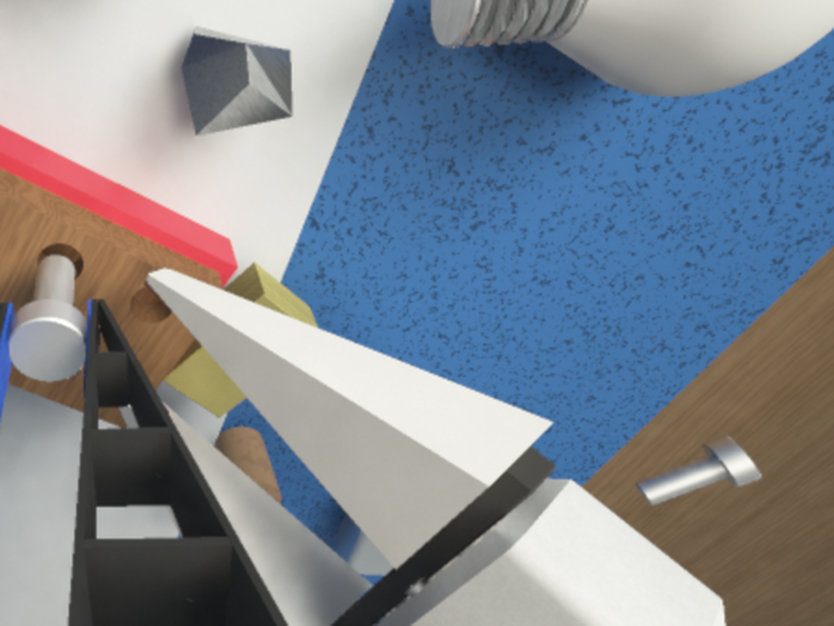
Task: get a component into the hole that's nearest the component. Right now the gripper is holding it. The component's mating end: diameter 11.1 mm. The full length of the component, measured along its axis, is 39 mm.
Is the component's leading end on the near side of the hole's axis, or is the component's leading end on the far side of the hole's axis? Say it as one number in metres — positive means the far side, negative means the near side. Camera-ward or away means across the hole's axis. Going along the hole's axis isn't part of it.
-0.0024
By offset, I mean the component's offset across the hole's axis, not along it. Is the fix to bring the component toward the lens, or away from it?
Away from the lens, 2.4 mm.
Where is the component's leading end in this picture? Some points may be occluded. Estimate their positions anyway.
(56, 270)
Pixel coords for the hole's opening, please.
(60, 263)
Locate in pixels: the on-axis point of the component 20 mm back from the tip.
(52, 308)
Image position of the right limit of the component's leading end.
(72, 272)
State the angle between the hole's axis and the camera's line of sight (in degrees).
31.2
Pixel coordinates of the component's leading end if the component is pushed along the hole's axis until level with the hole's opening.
(58, 256)
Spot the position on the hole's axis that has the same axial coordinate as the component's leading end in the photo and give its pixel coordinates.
(58, 277)
